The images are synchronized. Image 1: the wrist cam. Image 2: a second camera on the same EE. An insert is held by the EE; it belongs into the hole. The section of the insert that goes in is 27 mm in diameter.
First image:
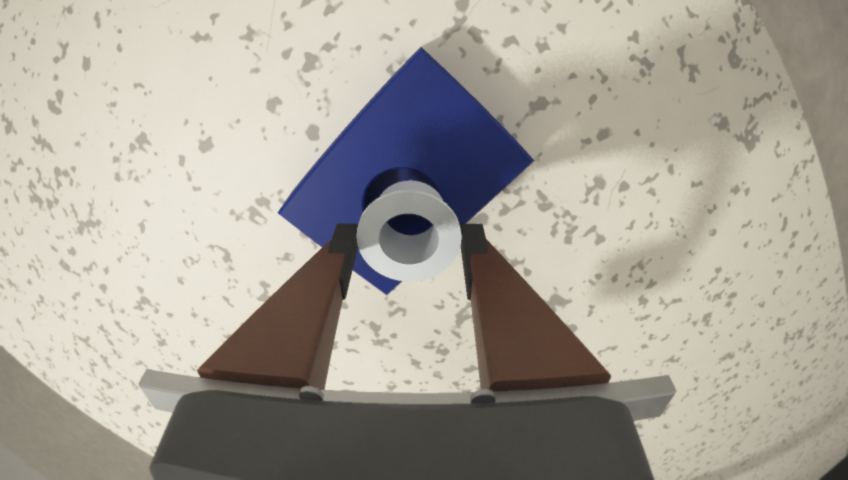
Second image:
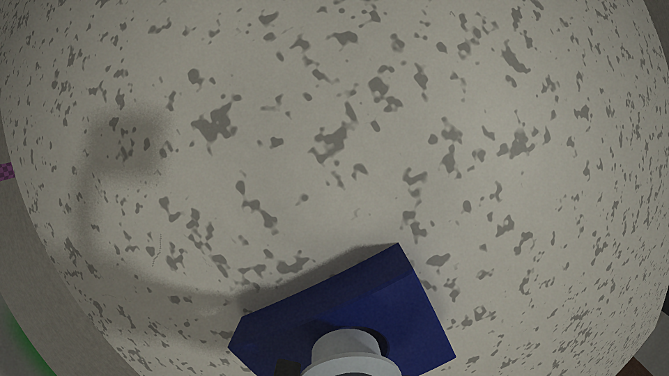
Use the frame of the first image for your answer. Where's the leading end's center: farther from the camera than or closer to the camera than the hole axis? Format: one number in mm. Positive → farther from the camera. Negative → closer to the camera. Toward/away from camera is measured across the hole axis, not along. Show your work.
The first image: leading end at [410, 212], hole at [401, 205]
The second image: leading end at [345, 353], hole at [352, 353]
Let g be the gap along the axis, d the offset away from the first image's camera, and s the offset to the right in the first image
s ≈ 3.6 mm
In the first image it looks 2.6 mm out along the axis: 0.41 g + 0.91 d - 0.03 s = 2.6
In the second image it looks 0.0 mm out along the axis: 0.74 g - 0.62 d - 0.28 s = 0.0
Solving: g = 2.8 mm, d = 1.7 mm
=> 1.7

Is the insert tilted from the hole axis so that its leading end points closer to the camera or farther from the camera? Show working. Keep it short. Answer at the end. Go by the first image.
If it were straight, the insert would be seen about 25° from end-on
It's seen about 28° from end-on
Its back end leans 28 - 25 = 3° farther from the camera, so its leading end points closer to the camera
=> closer

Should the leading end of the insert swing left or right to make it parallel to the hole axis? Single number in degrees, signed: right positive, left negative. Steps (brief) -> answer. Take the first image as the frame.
Leading end at [410, 212]
10 mm back along its center line: [409, 225]
If it were straight, that would be at [410, 223]
The difference has a component of 0.7 px left
At about 2.73 px/mm, that's 0.7 / 2.73 = 0.3 mm
Its back end leans asin(0.3 / 10) = 2° that way, so its leading end points right
=> -2

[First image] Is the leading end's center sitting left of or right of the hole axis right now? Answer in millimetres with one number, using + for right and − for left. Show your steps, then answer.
Leading end at [410, 212], hole at [401, 205]
Gap along the axis ≈ 2.8 mm
Pushed straight in, it lands at [410, 209]
Its miss has a component of 9.1 px right
Scale that way ≈ 2.55 px/mm
Offset = 9.1 / 2.55 = 3.6 mm
=> 3.6
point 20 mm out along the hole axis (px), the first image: [400, 228]
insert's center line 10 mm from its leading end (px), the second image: [347, 371]
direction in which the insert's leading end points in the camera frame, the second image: [-0.04, -0.17, 0.98]
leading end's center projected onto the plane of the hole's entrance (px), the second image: [345, 348]
